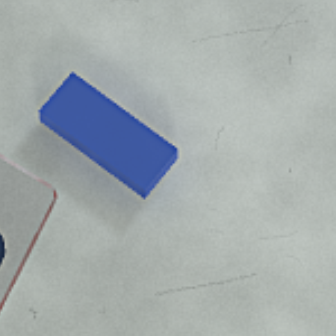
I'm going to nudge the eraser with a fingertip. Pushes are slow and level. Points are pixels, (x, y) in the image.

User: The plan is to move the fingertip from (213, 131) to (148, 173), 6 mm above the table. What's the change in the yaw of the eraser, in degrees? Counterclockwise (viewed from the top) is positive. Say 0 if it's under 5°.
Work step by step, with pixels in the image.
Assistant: In the image, it goes mostly left.
The center of mass is at (108, 135).
The push's line passes below the center of mass.
Pushing left, below the center of mass, turns it clockwise.
Answer: -26
